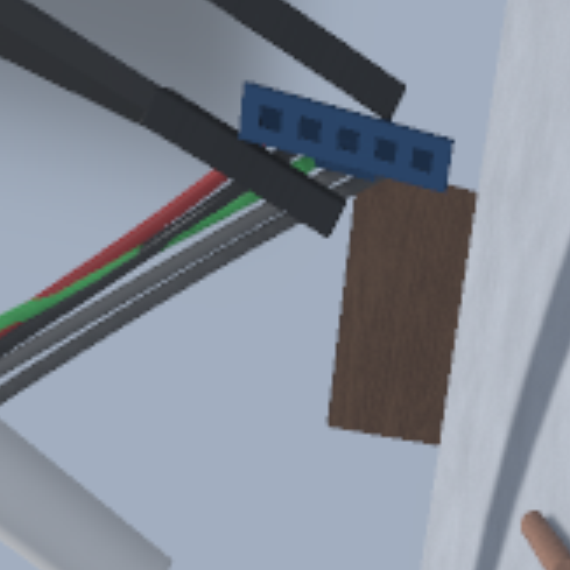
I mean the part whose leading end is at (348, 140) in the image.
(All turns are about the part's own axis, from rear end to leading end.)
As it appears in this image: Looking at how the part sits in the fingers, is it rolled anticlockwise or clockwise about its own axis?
Anticlockwise
